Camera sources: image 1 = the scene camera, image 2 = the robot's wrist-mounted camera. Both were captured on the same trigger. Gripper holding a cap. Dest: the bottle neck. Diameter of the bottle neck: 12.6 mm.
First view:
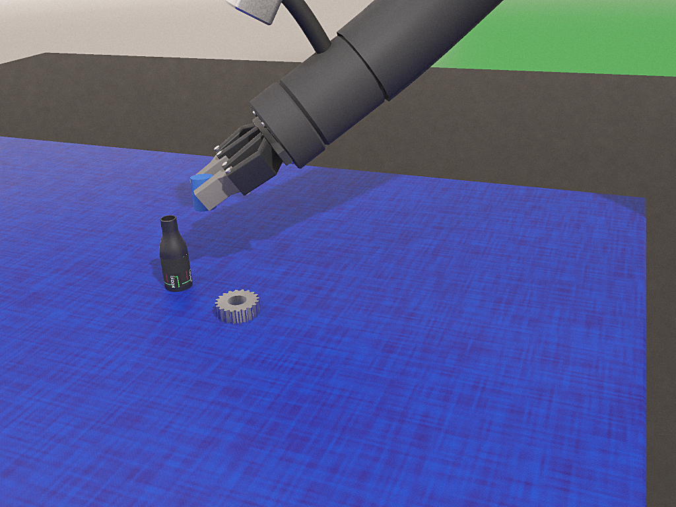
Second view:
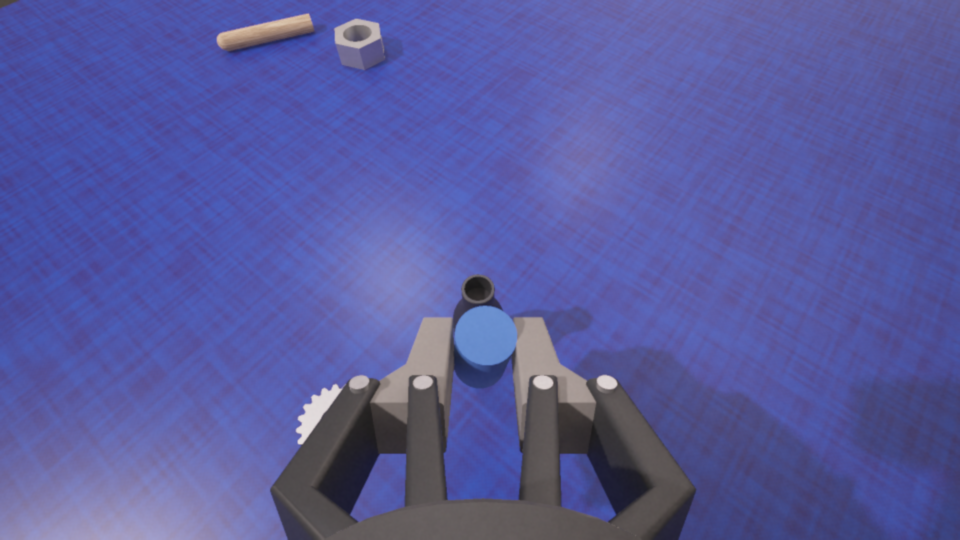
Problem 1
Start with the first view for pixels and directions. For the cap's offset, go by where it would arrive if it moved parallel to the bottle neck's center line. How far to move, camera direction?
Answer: 2.2 mm toward the camera.
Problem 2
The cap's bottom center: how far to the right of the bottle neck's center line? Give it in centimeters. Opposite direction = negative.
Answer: +2.95
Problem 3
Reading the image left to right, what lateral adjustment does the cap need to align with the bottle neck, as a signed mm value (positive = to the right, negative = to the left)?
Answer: -29.5 mm
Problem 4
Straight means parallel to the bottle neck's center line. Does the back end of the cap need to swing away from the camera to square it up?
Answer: No
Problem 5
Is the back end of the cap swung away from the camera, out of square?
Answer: Yes
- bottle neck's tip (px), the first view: (168,218)
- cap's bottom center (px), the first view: (205,208)
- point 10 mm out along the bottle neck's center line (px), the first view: (166,206)
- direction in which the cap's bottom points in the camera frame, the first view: [0.05, 0.93, 0.37]
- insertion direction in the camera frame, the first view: [0.04, 0.90, 0.44]
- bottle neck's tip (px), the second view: (478,288)
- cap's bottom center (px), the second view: (479,362)
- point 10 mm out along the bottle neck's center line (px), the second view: (477,275)
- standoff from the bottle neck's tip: 0.35 cm
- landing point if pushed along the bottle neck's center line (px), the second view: (479,365)
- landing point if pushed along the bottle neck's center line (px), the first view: (206,212)
